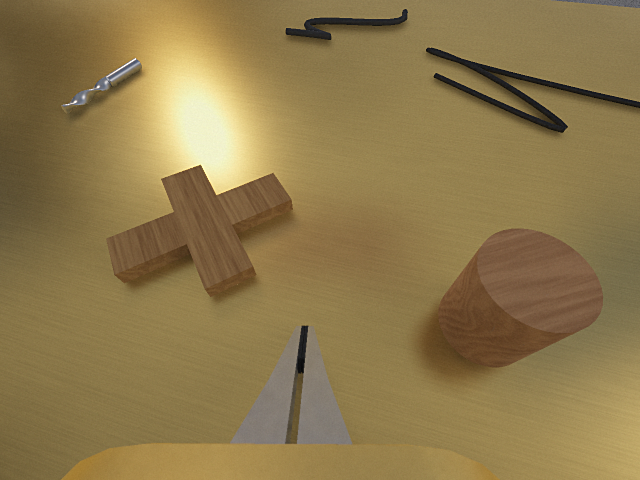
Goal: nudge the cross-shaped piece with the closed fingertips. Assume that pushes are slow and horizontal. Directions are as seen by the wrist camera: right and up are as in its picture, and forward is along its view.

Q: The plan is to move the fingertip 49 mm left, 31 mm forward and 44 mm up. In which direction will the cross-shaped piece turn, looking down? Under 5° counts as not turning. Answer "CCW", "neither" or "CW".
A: neither
